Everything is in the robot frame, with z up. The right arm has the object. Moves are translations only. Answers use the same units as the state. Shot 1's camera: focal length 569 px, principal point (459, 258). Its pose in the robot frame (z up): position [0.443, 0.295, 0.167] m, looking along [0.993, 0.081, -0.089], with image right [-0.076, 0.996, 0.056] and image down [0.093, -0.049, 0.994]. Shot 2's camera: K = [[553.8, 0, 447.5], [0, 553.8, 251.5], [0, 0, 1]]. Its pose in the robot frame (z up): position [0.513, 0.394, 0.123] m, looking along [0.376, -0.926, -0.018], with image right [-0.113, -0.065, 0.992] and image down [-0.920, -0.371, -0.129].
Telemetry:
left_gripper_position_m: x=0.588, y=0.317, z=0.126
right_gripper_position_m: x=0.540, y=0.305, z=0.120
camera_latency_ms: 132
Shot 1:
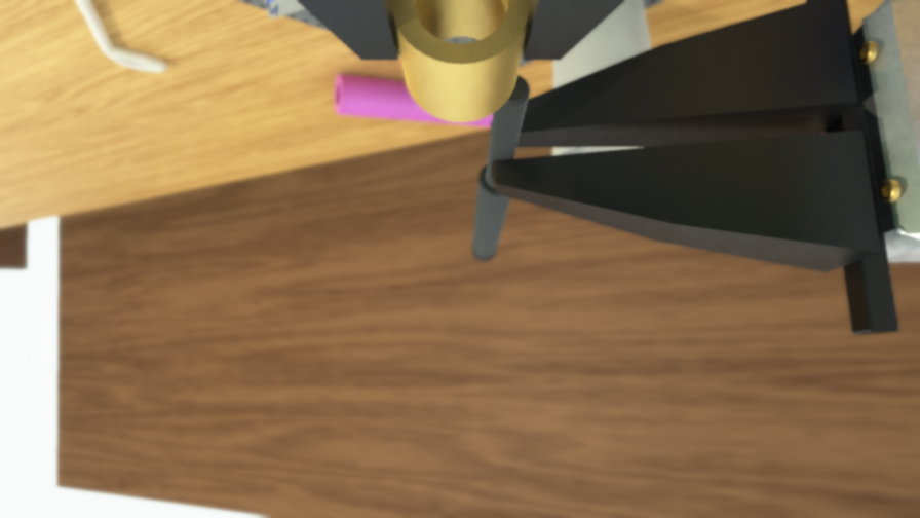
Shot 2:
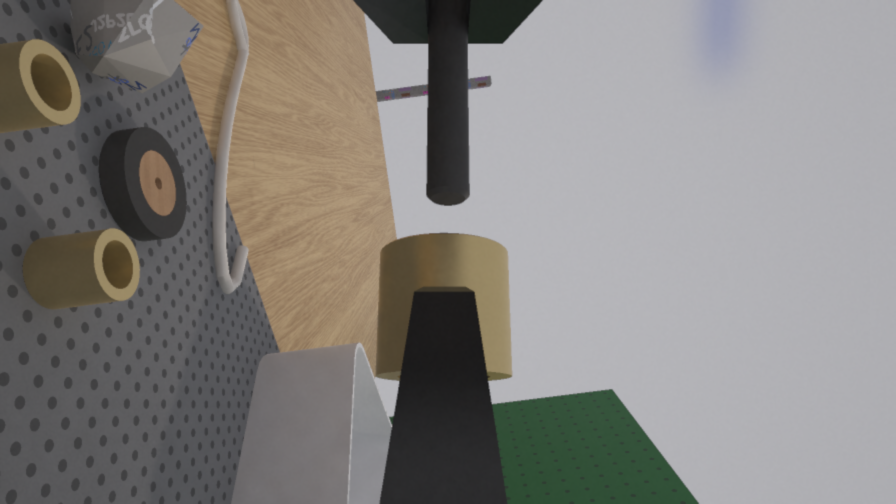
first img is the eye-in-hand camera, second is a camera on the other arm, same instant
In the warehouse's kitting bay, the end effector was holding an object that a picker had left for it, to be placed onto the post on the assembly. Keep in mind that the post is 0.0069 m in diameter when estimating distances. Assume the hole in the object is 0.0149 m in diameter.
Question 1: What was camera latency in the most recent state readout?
132 ms
